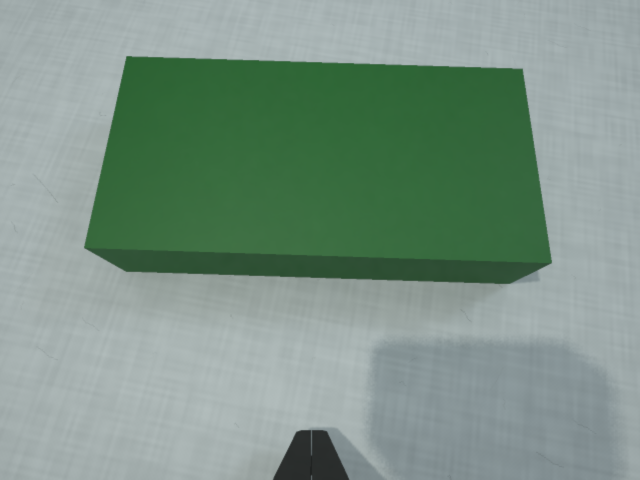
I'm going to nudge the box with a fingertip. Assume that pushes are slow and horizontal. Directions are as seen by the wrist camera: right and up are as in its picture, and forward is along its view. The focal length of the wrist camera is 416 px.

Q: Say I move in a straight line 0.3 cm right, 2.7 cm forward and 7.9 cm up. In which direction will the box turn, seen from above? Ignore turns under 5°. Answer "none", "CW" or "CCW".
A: none
